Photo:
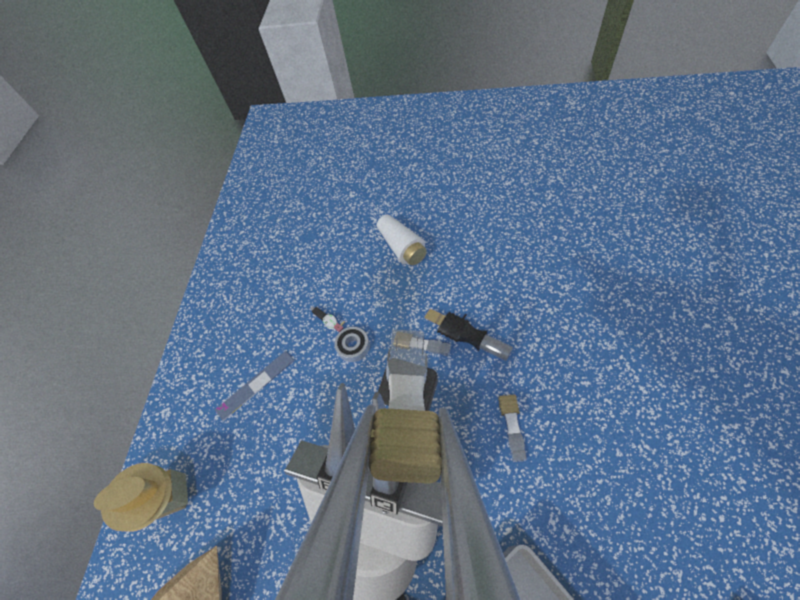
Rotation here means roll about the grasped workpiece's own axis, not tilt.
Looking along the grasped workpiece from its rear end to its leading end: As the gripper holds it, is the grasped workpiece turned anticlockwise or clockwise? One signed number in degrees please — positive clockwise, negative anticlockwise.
2
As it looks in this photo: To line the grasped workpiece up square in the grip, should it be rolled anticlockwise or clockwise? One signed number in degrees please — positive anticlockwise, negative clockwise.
2
